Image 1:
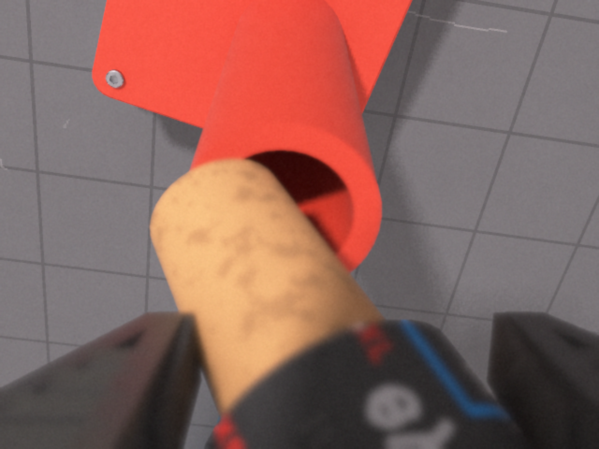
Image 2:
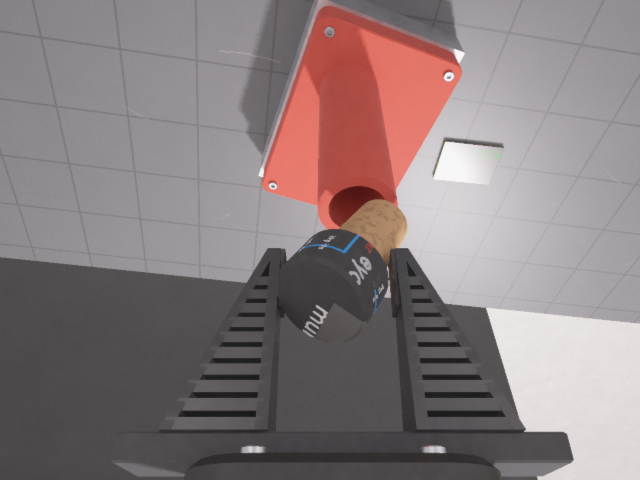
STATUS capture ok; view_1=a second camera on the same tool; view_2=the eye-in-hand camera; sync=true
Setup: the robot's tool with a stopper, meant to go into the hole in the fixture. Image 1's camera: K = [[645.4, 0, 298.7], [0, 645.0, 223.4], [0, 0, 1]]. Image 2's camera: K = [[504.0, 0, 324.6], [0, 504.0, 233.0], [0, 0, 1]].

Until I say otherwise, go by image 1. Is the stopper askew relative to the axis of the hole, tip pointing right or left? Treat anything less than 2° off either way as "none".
left

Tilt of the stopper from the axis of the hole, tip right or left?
left

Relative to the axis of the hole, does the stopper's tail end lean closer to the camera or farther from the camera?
farther

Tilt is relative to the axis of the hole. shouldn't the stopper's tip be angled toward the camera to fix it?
no

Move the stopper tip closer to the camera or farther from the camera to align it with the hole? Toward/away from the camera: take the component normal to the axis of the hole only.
farther

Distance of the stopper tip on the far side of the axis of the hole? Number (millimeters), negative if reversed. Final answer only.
-1.2
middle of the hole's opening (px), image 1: (281,215)
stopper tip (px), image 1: (217,216)
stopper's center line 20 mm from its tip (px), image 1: (290,343)
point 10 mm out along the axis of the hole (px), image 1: (279,261)
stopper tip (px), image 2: (382,223)
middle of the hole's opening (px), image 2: (357,209)
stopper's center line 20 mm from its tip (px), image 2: (356,254)
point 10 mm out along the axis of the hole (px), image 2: (359,231)
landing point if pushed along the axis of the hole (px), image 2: (381,215)
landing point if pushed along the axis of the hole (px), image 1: (221,199)

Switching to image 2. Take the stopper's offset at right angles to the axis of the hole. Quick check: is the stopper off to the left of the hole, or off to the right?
It's off to the right.

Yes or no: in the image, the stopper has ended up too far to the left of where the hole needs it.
No
